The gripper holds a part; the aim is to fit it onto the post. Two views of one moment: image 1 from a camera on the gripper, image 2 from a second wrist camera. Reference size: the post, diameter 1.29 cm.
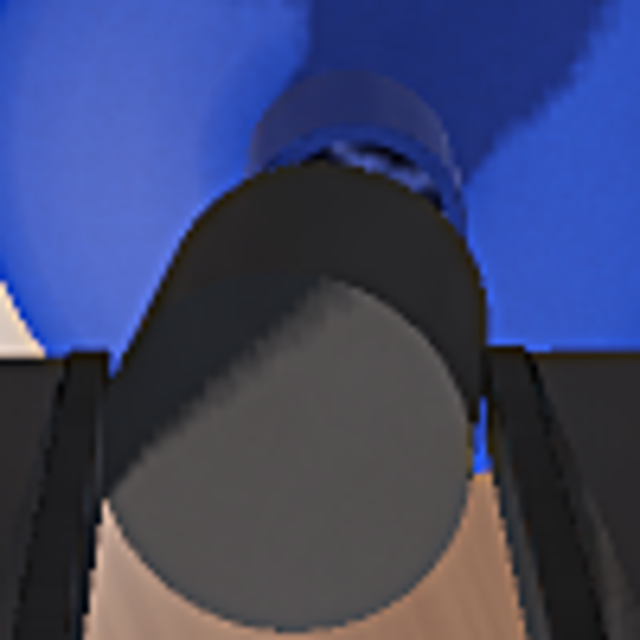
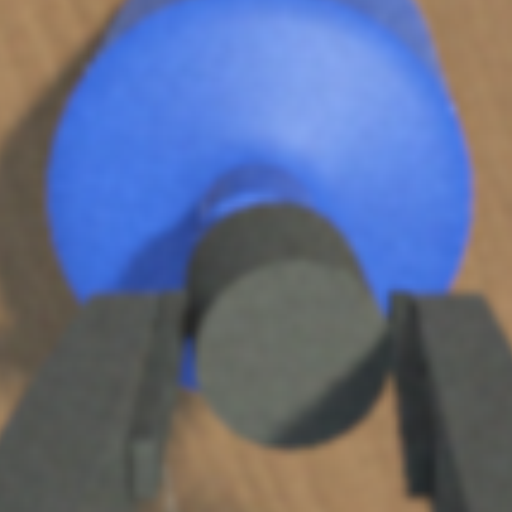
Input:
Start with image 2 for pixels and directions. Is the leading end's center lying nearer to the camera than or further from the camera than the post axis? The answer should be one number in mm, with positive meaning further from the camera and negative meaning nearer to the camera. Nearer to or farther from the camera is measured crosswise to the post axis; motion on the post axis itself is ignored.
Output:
-1.0

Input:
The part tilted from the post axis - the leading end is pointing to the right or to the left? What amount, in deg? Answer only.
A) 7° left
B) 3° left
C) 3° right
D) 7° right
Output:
A

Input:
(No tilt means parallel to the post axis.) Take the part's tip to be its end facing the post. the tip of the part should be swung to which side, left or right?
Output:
right
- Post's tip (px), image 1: [355, 232]
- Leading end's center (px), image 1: [325, 319]
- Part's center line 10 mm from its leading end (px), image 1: [305, 383]
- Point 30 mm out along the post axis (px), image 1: [376, 416]
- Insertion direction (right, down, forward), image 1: [-0.01, -0.16, 0.99]
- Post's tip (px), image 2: [255, 254]
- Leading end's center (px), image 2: [272, 286]
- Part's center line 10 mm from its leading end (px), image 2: [283, 320]
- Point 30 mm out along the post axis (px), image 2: [245, 355]
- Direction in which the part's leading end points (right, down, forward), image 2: [-0.12, -0.33, 0.94]
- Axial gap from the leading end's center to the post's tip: 13.2 mm
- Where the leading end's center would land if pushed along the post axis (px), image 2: [274, 246]
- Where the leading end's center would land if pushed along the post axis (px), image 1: [320, 246]
